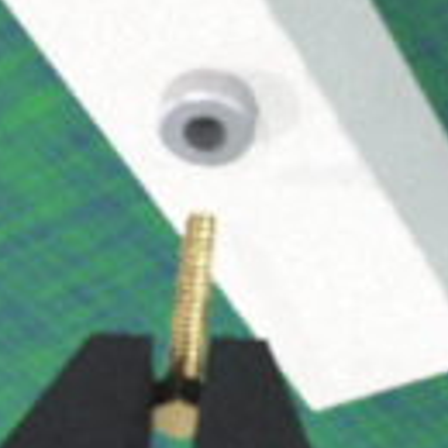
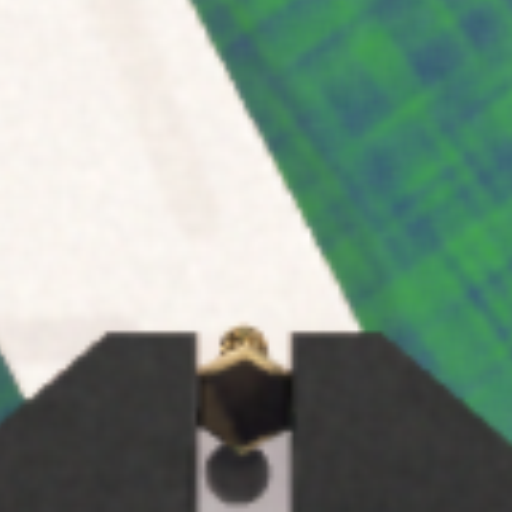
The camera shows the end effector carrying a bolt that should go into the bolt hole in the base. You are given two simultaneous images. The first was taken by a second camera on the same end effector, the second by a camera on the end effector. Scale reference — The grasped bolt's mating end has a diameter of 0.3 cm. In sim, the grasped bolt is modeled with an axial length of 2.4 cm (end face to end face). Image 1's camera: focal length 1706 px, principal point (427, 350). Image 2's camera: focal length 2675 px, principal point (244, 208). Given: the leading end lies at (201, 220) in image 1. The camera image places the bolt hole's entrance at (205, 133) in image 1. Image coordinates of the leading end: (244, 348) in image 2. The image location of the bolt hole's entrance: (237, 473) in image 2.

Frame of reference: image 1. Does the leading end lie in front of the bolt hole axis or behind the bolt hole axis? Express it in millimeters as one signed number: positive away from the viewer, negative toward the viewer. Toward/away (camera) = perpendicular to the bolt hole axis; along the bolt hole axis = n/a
7.9
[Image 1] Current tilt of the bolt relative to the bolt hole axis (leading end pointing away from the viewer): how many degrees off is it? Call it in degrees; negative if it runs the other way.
0
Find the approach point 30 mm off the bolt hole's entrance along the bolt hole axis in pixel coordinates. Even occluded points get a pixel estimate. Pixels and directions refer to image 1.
(175, 388)
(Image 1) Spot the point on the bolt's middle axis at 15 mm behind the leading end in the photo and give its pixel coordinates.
(187, 340)
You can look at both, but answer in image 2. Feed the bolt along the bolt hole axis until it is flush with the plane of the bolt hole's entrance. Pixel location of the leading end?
(244, 343)
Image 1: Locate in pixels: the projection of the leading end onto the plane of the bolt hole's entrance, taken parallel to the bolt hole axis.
(203, 200)
